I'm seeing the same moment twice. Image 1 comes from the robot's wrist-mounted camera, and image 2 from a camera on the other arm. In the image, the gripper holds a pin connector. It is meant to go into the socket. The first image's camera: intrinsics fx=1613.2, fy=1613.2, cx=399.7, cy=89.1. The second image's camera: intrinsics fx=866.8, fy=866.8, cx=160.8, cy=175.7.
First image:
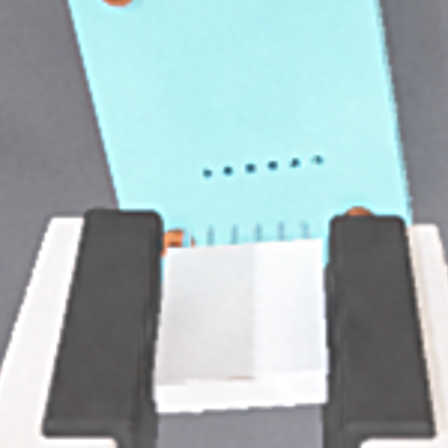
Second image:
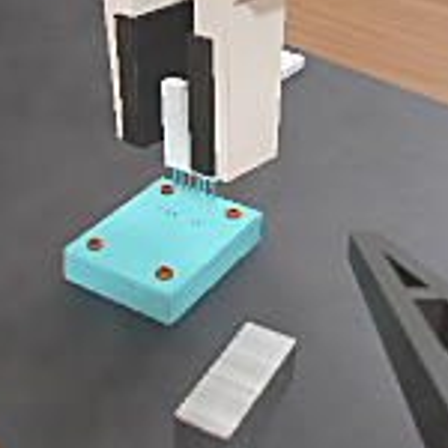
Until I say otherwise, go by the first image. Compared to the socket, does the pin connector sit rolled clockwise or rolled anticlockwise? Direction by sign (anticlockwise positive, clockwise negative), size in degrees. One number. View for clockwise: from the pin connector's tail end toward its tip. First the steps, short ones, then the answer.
Across its tip, its midline runs from (185, 230) to (306, 222)
Matched to the socket, that would run from (185, 235) to (306, 217)
So it's rolled about 6° clockwise
Answer: -6
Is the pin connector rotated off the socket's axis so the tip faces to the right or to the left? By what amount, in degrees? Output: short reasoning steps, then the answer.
Tip at (246, 226)
30 mm back along its center line: (241, 392)
If it were straight, that would be at (219, 394)
The difference has a component of 21.2 px to the right
At about 10.72 px/mm, that's 21.2 / 10.72 = 2.0 mm
Its tail end leans asin(2.0 / 30) = 4° that way, so its tip points to the left
Answer: 4° left
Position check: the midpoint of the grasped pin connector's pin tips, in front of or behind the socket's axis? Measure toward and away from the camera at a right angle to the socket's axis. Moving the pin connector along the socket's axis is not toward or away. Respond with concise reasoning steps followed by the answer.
The first image: tip at (246, 226), socket at (262, 167)
The second image: tip at (194, 192), socket at (179, 215)
Let g be the gap along the axis, d the offset away from the first image's camera, and s the offset to the right in the first image
s ≈ -0.8 mm
In the first image it looks 6.6 mm out along the axis: 0.5 g + 0.87 d = 6.6
In the second image it looks 6.2 mm out along the axis: 0.84 g + 0.35 d + 0.42 s = 6.2
Solving: g = 6.1 mm, d = 4.1 mm
Answer: behind
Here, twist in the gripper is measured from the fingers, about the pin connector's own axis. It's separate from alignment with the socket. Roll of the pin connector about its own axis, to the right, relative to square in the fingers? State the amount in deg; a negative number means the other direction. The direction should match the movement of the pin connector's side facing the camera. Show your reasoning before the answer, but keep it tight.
Across its tip, its midline runs from (185, 230) to (306, 222)
Square in the fingers, that would run from (184, 225) to (306, 227)
So it's rolled about 5° to the left
Answer: -5
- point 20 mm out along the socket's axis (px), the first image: (247, 264)
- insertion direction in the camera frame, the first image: [0.00, -0.45, 0.89]
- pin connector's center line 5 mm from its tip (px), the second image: (193, 175)
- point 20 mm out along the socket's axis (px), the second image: (181, 149)
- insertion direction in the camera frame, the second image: [-0.01, 0.87, 0.50]
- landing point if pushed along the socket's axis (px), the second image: (193, 212)
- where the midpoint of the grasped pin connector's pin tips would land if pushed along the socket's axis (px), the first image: (250, 198)
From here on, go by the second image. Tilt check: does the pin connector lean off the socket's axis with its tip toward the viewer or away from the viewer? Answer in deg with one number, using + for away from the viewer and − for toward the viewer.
-2
